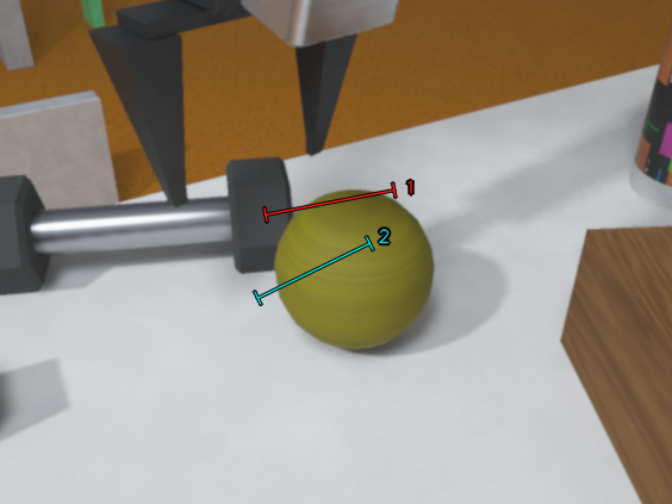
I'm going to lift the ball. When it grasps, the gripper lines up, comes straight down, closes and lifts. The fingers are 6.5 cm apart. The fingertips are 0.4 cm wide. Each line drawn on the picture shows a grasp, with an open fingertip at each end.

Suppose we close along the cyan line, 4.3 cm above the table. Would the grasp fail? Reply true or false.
true
